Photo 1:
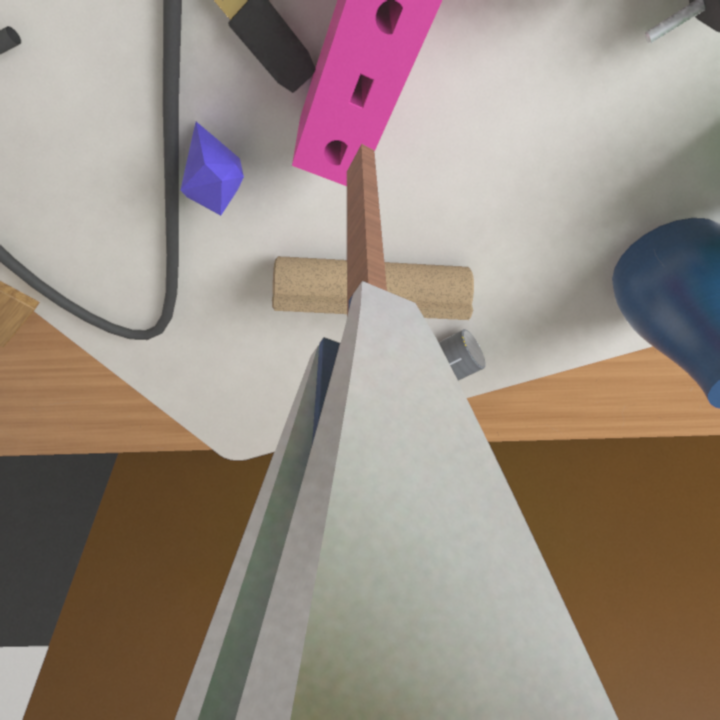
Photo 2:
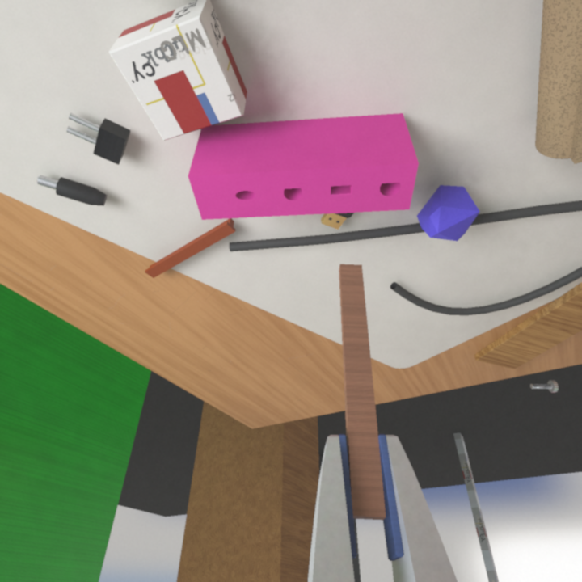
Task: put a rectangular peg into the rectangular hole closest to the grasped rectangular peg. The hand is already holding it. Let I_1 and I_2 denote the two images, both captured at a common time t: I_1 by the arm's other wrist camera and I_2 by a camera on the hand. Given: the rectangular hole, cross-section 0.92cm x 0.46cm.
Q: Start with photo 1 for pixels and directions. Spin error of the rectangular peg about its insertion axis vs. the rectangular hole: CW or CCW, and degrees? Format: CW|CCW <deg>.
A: CW 5.4

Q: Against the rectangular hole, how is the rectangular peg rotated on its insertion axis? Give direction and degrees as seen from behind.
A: Clockwise 5.4°

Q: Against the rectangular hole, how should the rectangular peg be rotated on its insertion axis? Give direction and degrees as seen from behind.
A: Anticlockwise 5.4°

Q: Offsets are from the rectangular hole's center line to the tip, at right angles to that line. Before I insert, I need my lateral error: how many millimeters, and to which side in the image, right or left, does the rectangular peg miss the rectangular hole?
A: 1 mm, left

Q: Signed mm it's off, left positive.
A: 1 mm

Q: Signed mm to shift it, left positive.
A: -1 mm
